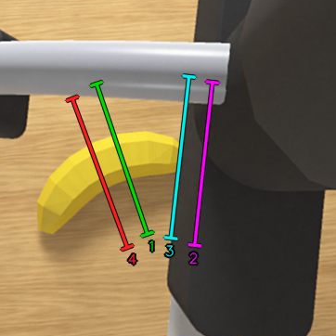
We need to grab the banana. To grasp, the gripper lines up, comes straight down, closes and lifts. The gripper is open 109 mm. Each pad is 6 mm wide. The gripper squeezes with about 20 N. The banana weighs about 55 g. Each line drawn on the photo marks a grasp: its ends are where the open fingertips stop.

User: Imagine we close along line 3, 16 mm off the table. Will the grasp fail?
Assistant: Yes.
